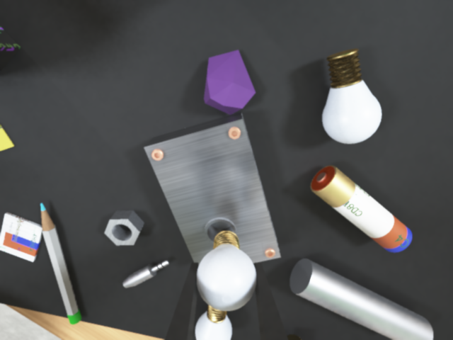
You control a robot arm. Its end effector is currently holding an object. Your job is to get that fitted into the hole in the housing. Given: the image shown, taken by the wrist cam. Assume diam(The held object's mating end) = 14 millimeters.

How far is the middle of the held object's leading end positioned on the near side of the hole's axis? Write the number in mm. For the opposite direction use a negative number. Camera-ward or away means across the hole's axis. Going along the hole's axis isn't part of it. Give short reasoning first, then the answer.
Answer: Leading end at [226, 241], hole at [220, 232]
Gap along the axis ≈ 7.9 mm
Pushed straight in, it lands at [226, 232]
Its miss has a component of 0.5 px to the near side
Scale that way ≈ 1.44 px/mm
Offset = 0.5 / 1.44 = 0.3 mm
Answer: 0.3

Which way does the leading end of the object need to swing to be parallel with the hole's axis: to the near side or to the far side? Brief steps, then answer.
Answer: Leading end at [226, 241]
30 mm back along its center line: [226, 277]
If it were straight, that would be at [224, 284]
The difference has a component of 6.7 px to the near side
At about 1.7 px/mm, that's 6.7 / 1.7 = 3.9 mm
Its tail end leans asin(3.9 / 30) = 7° that way, so its leading end points to the far side
Answer: Near side

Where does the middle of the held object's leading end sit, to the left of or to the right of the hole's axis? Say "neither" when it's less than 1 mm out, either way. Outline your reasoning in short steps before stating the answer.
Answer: Leading end at [226, 241], hole at [220, 232]
Gap along the axis ≈ 7.9 mm
Pushed straight in, it lands at [226, 232]
Its miss has a component of 6.5 px right
Scale that way ≈ 1.75 px/mm
Offset = 6.5 / 1.75 = 3.7 mm
Answer: Right

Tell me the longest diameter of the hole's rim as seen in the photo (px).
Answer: 26

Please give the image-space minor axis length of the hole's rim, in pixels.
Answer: 22

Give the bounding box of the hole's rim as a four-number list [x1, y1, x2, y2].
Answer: [207, 221, 233, 243]

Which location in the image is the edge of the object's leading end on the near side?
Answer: [227, 230]

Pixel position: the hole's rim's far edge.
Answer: [219, 243]

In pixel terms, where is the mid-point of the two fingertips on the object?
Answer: [226, 269]

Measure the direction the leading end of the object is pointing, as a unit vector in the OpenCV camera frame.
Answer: [0.00, -0.28, 0.96]

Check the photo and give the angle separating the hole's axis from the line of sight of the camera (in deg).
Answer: 36

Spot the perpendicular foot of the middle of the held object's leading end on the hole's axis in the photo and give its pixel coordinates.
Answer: [219, 241]
